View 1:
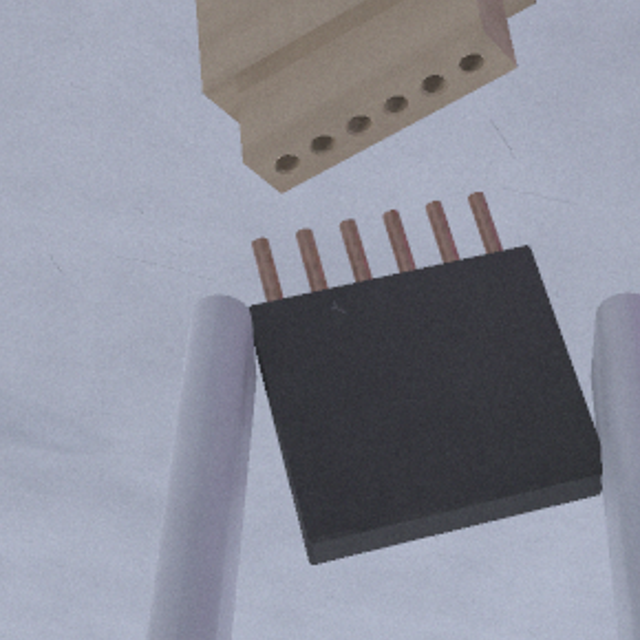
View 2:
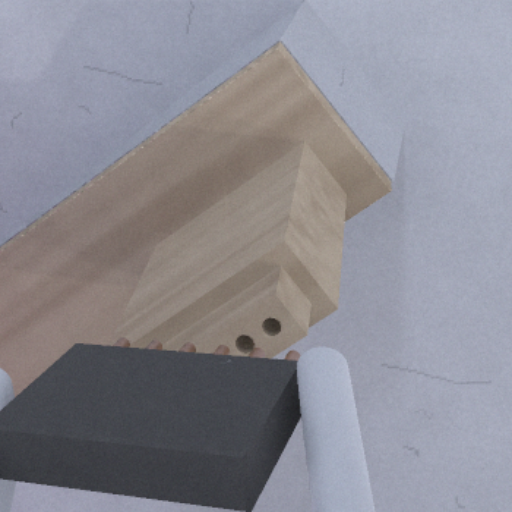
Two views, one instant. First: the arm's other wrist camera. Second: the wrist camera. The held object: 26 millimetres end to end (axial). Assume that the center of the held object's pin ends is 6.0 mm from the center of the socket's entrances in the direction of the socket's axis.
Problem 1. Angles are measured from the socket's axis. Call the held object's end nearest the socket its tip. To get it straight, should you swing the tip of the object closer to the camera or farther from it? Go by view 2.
closer
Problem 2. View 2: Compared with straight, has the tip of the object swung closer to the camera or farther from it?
farther
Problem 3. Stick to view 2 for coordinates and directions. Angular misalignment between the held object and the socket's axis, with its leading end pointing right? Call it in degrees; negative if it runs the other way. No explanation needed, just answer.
10
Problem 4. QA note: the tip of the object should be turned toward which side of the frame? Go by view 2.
Left
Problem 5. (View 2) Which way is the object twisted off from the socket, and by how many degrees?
Clockwise, 33°
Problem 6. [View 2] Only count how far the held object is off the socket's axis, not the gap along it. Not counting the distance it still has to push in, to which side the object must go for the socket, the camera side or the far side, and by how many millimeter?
To the far side, 5.4 mm.
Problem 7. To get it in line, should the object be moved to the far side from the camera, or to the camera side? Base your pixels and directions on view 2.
To the far side from the camera, 5.4 mm.
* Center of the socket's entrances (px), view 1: [378, 116]
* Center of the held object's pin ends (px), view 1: [369, 219]
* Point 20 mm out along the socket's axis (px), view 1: [410, 322]
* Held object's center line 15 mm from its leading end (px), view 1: [419, 384]
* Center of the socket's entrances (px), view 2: [205, 370]
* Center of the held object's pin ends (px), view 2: [206, 350]
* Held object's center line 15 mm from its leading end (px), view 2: [157, 410]
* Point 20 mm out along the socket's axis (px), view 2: [173, 480]
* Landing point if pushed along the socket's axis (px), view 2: [214, 323]
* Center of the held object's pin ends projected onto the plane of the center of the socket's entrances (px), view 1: [360, 161]
